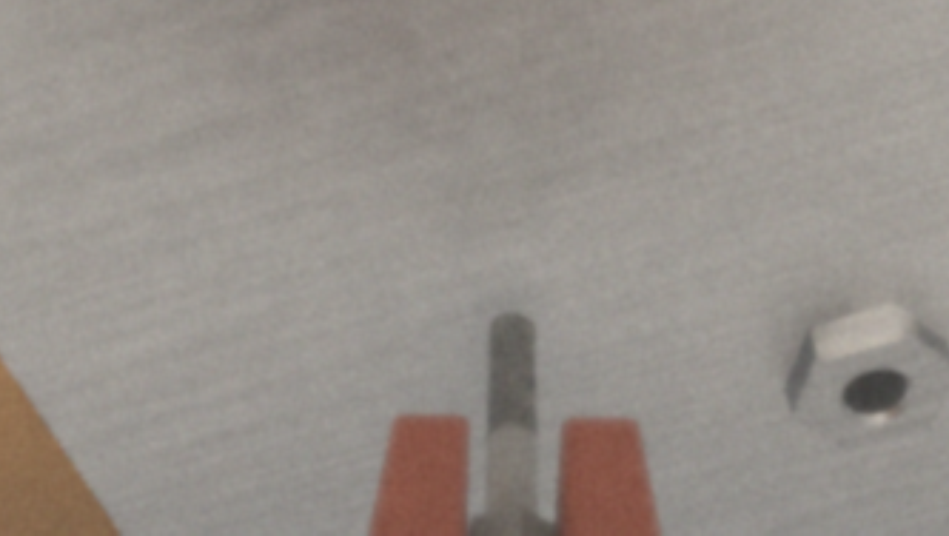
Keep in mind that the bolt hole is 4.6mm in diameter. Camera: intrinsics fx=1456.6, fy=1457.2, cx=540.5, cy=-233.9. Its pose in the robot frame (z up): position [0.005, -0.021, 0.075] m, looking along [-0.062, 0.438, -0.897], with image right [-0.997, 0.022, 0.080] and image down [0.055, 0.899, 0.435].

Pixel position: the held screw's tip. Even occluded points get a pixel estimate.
[512, 327]

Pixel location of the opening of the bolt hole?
[876, 396]

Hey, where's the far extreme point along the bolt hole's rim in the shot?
[880, 419]

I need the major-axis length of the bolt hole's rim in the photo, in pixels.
65

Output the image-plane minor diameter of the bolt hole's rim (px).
45

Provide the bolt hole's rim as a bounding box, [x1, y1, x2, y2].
[844, 373, 909, 420]

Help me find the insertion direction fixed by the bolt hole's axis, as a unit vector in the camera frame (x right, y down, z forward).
[-0.08, -0.43, 0.90]

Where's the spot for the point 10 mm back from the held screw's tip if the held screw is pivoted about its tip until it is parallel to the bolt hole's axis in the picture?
[523, 464]

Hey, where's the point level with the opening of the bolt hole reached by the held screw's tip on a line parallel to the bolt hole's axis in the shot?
[509, 291]

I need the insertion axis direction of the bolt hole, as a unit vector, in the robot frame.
[0.00, 0.00, -1.00]

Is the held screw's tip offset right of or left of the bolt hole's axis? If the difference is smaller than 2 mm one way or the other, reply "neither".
left

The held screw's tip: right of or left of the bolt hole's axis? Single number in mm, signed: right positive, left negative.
-23

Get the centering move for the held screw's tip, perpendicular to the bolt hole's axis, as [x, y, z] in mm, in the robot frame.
[-25.3, 12.6, 0.0]

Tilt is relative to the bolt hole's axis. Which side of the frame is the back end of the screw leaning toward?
Left

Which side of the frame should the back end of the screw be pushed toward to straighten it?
Right

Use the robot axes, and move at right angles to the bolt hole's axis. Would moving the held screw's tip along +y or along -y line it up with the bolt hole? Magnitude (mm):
13 mm +y

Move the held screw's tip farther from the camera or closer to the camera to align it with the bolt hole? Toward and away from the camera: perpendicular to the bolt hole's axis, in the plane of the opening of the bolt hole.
farther

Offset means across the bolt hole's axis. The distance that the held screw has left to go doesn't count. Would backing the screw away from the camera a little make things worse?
No
